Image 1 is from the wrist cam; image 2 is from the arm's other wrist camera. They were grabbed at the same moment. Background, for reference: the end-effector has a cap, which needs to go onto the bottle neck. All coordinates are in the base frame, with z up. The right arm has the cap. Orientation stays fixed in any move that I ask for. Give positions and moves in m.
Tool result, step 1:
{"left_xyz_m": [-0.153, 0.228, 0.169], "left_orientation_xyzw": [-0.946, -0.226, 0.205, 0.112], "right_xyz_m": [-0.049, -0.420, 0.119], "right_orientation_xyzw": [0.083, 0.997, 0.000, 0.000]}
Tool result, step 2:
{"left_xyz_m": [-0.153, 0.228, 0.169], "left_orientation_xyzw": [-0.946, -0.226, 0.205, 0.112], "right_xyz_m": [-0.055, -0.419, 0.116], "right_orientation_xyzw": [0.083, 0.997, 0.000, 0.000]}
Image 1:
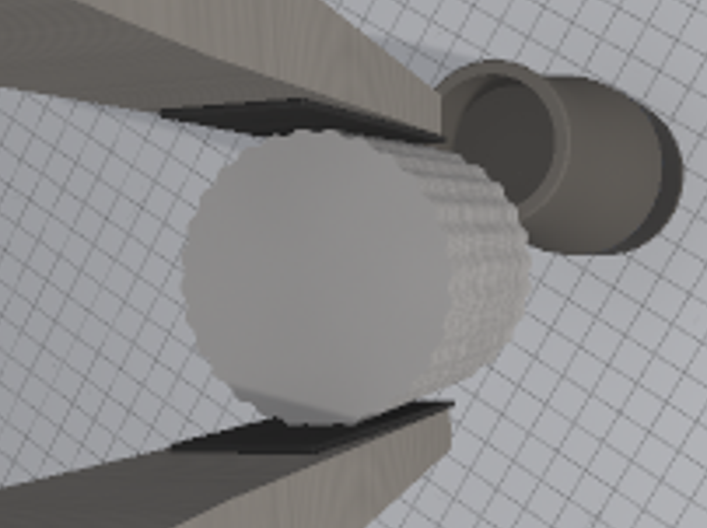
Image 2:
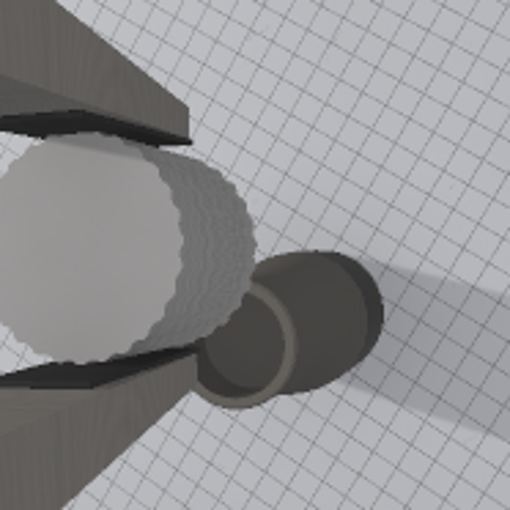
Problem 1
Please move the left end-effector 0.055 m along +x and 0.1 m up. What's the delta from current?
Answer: [0.055, 0.000, 0.100]
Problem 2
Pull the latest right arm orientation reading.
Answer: [0.083, 0.997, 0.000, 0.000]
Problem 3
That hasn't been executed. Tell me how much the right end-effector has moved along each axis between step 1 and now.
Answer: [-0.006, 0.001, -0.003]
